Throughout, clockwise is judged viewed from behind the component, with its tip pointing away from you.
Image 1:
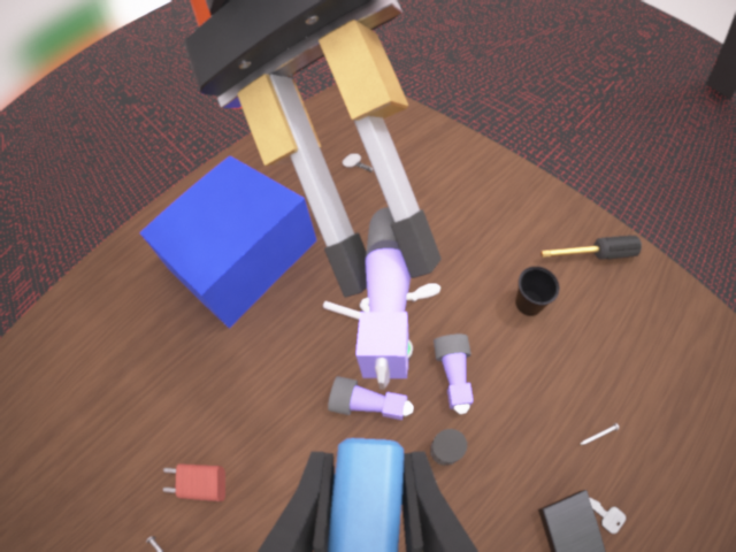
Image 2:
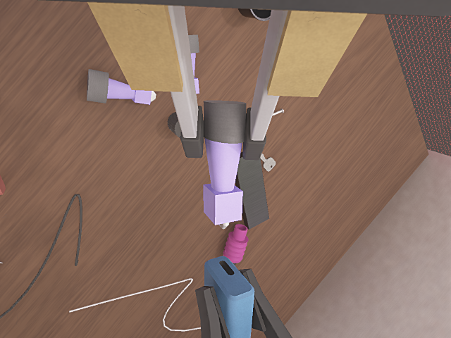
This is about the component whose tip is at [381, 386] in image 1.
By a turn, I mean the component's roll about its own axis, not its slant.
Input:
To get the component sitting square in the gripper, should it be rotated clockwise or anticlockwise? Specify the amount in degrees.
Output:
clockwise, 24 degrees

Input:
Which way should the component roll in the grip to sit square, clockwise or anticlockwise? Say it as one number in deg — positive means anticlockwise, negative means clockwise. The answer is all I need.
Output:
-24
